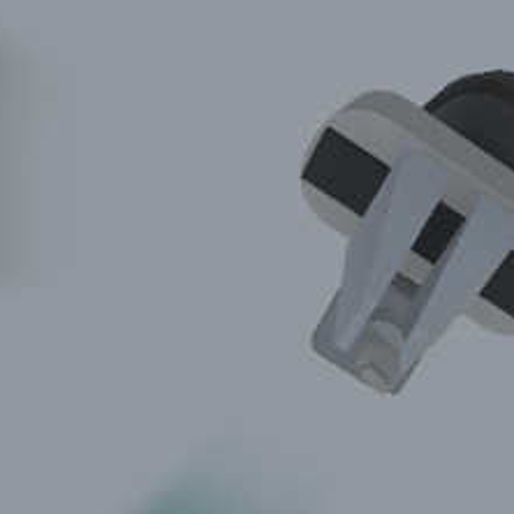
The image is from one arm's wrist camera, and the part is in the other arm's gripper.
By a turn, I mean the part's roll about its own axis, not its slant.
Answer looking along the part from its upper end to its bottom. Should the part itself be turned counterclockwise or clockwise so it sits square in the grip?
clockwise
